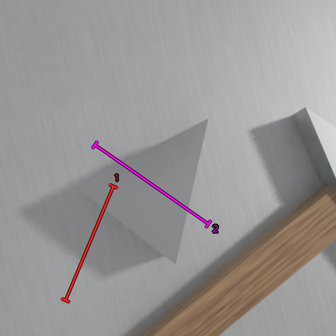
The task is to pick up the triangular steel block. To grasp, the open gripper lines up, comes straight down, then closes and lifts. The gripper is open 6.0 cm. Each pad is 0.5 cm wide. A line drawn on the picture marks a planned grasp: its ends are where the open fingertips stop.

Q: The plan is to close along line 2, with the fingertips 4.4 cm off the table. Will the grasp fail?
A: Yes.
